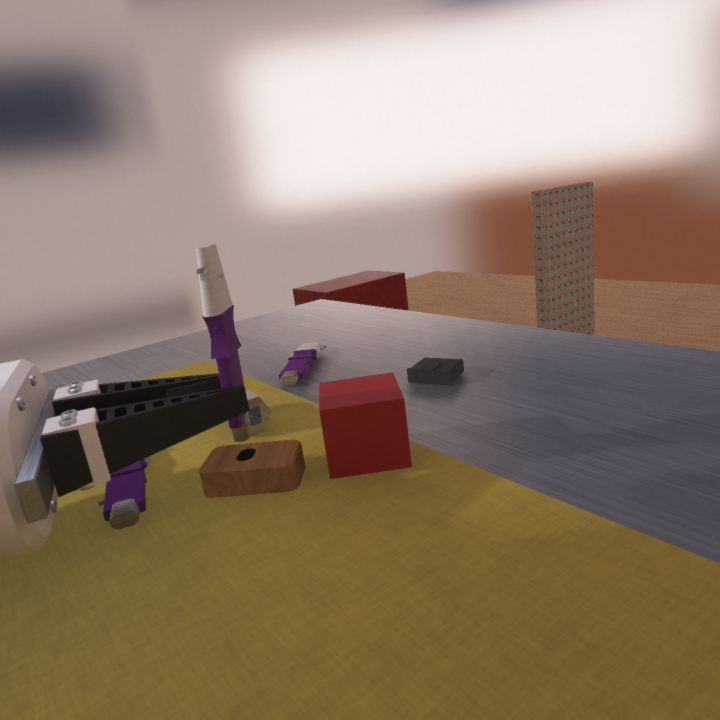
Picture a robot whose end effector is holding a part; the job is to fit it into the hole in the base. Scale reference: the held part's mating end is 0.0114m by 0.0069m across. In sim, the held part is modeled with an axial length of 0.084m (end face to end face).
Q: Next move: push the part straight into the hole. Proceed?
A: Yes. It's lined up and straight, so guide it straight in.
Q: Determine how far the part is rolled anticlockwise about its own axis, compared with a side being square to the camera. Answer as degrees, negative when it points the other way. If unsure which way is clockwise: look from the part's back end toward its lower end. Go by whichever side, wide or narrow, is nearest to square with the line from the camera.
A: -19
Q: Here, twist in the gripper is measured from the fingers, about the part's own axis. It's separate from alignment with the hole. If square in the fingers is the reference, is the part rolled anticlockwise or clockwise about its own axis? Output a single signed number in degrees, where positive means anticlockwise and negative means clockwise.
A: -27
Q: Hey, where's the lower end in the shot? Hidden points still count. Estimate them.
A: (243, 436)
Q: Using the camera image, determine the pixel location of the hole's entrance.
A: (246, 454)
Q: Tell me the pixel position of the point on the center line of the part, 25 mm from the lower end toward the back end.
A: (232, 383)
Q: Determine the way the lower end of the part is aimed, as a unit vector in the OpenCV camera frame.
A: [0.12, 0.95, 0.29]
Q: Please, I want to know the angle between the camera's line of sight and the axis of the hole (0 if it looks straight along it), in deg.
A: 66
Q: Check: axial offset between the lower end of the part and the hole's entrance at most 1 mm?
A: no
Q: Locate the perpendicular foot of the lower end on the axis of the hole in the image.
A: (242, 436)
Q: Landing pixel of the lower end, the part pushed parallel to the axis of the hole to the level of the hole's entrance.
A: (246, 454)
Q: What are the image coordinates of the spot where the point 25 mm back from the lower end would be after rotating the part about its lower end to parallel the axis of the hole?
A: (232, 383)
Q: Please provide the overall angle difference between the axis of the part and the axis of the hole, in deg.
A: 0
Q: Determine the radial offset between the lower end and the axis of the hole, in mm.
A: 0
